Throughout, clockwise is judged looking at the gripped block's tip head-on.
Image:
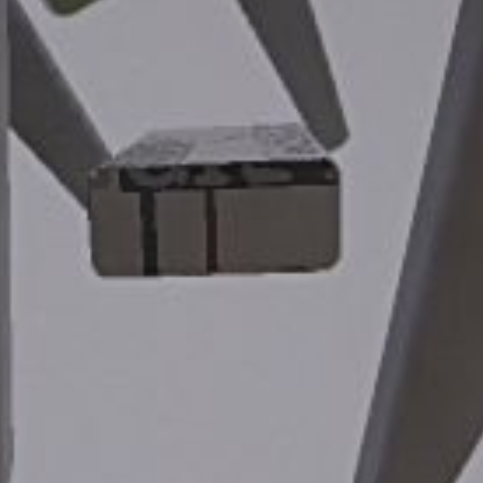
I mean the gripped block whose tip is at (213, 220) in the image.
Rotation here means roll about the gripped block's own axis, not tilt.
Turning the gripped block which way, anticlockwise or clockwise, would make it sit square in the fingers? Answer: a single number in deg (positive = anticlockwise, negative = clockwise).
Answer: +29
